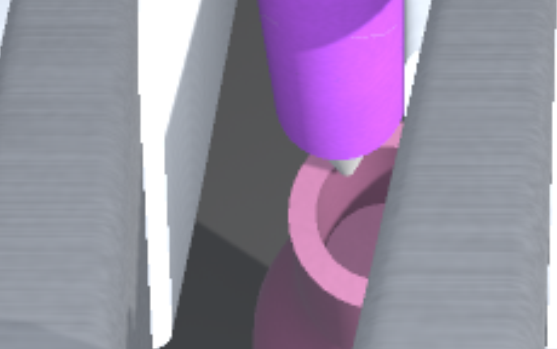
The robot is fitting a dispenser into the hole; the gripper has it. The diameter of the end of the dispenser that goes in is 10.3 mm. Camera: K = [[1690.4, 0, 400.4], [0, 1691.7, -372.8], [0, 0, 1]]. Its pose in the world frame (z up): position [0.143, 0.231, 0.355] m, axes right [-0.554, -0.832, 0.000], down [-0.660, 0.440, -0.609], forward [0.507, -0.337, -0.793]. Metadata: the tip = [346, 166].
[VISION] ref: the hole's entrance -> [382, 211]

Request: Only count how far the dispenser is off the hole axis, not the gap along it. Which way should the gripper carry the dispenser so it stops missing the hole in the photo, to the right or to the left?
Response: It should carry it to the right.
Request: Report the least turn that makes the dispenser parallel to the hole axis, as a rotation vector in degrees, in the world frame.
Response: [0, 0, 0]
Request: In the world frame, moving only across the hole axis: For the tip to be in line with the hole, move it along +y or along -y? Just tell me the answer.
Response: -y
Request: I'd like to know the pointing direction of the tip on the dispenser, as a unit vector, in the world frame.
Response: [0.00, 0.00, -1.00]
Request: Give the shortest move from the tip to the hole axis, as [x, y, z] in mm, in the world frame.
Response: [-6.5, -0.6, 0.0]
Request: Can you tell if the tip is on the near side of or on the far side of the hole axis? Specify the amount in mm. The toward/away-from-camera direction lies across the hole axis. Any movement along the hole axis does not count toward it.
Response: far side, 5.3 mm
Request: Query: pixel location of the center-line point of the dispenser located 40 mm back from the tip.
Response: [333, 15]
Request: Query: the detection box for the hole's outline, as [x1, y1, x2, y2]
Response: [316, 146, 449, 279]
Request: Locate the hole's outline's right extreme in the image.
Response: [448, 207]
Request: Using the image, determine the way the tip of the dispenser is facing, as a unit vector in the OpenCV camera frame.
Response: [0.01, 0.61, 0.79]
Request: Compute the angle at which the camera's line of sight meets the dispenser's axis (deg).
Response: 20°
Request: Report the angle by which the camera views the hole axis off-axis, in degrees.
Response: 18°
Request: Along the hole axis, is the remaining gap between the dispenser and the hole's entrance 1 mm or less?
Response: yes
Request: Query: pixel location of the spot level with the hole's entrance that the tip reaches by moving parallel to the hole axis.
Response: [346, 167]
